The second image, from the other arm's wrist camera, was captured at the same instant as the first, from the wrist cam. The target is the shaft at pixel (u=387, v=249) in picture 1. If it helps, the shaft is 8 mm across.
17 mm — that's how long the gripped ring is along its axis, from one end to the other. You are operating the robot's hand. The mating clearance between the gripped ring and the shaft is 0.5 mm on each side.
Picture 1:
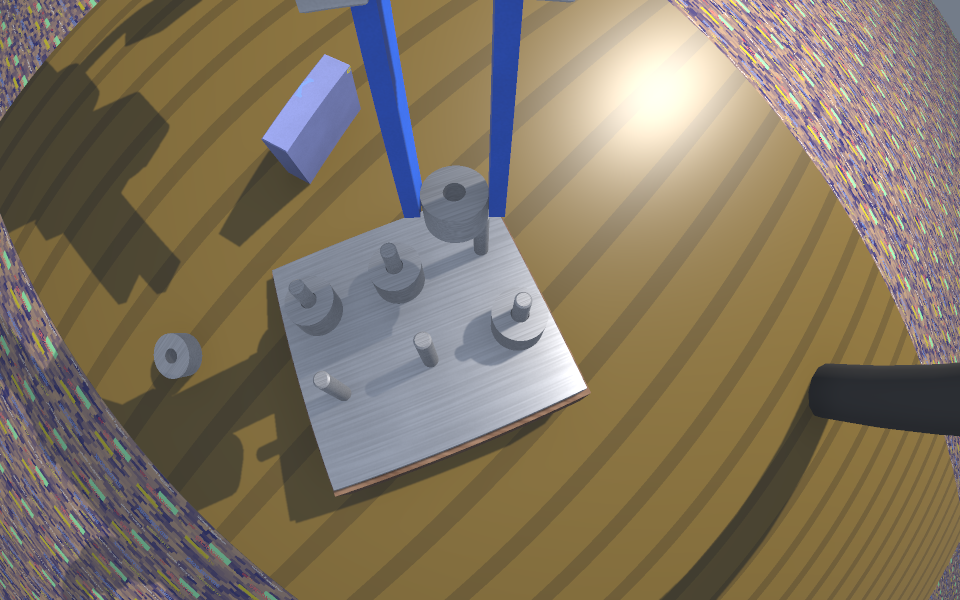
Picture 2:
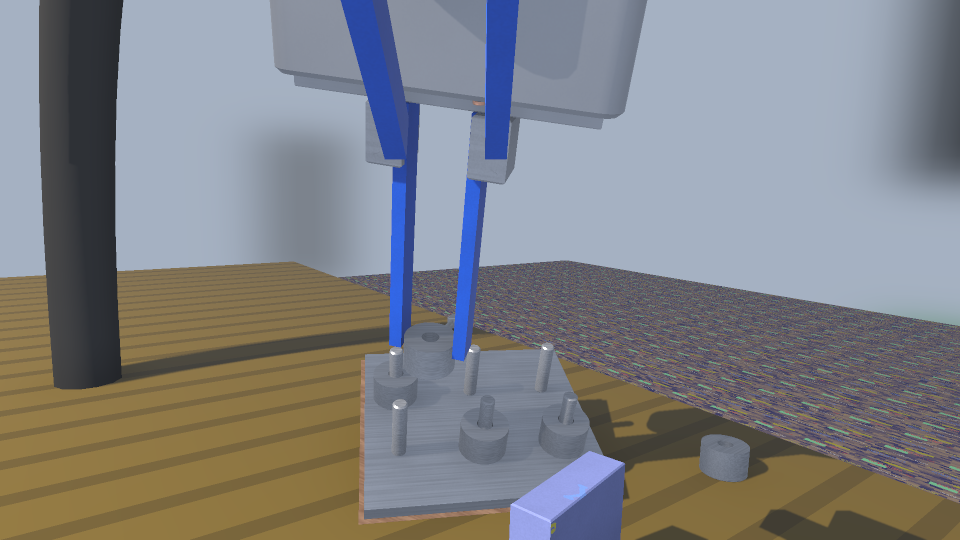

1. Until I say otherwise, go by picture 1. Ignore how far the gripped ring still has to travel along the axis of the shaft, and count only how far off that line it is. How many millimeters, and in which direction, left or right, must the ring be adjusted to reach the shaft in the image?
33 mm, left

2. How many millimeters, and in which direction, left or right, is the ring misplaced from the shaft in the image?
33 mm, right
